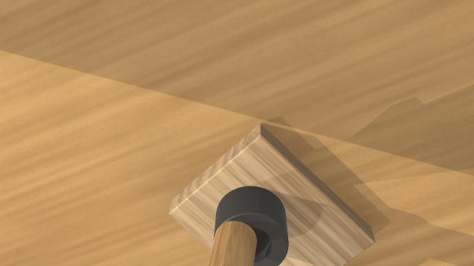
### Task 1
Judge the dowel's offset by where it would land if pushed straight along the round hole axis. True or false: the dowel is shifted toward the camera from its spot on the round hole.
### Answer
True
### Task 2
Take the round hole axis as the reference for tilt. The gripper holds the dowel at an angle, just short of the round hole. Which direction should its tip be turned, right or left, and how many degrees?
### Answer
Left, 5 degrees
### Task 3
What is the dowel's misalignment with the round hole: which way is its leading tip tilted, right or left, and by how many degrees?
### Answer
Right, 5 degrees
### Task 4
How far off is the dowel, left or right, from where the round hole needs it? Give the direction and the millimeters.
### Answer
4 mm left
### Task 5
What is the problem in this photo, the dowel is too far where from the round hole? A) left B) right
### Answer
A
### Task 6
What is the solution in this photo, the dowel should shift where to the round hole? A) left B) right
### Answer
B
